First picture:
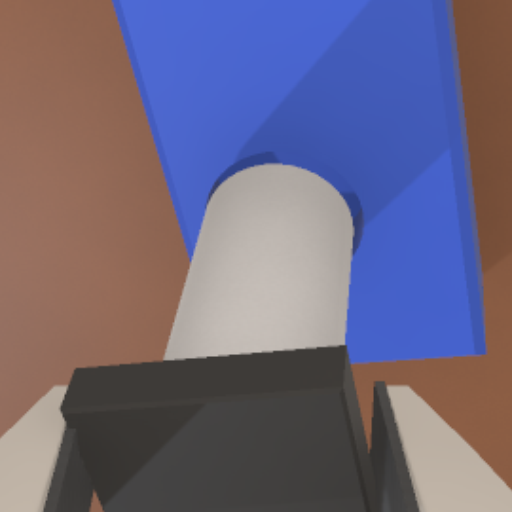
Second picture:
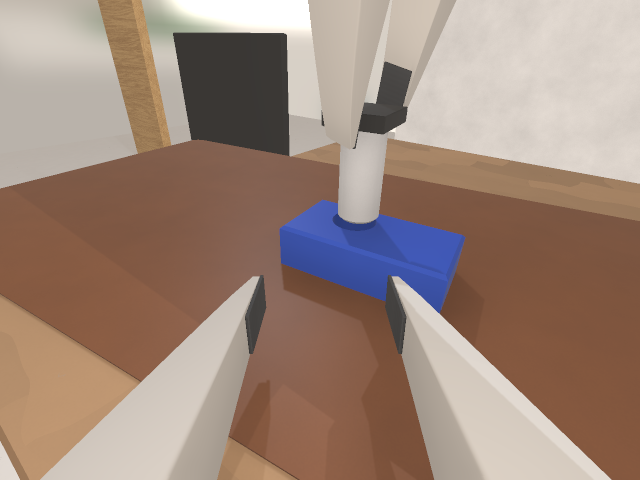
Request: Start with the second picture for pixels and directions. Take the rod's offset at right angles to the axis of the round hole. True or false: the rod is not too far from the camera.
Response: True
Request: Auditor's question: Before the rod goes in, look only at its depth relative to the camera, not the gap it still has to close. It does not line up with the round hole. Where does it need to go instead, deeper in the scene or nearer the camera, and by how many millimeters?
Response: Deeper in the scene, 1 mm
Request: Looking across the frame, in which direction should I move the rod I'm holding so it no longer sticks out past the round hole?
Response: To the left.
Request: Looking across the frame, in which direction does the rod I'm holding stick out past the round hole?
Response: To the right.
